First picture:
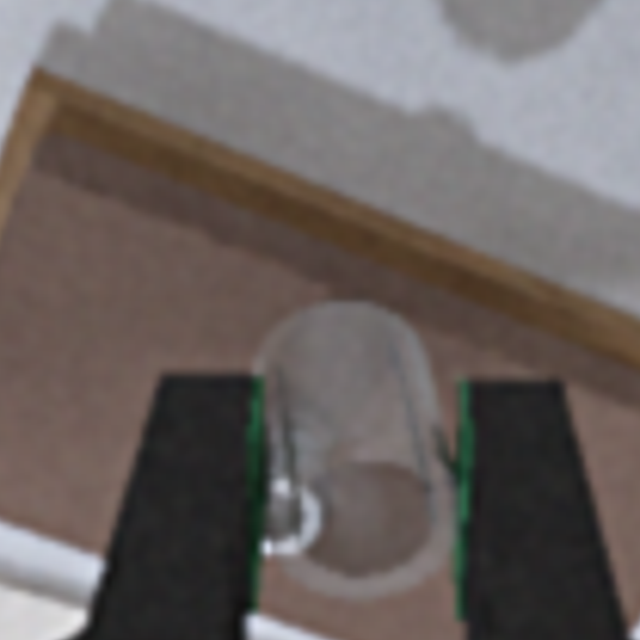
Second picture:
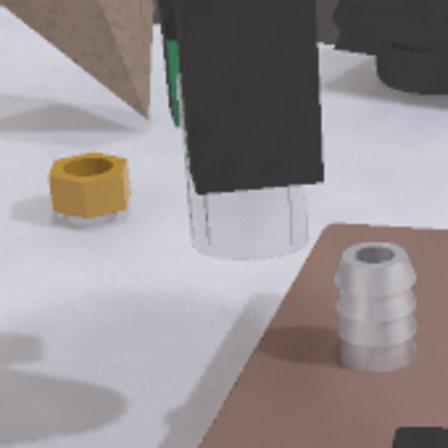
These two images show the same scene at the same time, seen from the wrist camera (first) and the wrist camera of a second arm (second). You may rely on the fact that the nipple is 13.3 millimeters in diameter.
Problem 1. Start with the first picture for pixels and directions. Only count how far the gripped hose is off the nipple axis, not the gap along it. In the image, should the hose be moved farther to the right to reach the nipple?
No
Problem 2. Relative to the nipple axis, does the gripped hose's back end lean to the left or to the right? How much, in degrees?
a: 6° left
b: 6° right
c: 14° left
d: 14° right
b
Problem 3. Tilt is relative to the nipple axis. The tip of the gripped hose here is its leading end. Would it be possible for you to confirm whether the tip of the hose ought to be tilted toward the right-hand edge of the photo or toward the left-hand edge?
It ought to be tilted toward the right-hand edge.
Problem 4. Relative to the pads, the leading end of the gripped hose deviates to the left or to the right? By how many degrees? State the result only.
6° left
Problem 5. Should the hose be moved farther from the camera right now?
Yes
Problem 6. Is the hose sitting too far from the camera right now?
No
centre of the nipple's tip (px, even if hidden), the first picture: (275, 517)
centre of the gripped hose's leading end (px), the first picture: (340, 377)
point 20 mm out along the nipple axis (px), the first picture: (266, 622)
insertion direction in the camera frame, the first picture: [0.02, -0.54, 0.84]
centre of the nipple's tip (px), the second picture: (374, 254)
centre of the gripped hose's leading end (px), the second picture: (250, 242)
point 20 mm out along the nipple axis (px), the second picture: (370, 136)
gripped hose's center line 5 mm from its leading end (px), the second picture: (248, 212)
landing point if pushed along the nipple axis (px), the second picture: (251, 249)
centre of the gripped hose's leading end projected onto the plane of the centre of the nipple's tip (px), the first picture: (340, 372)
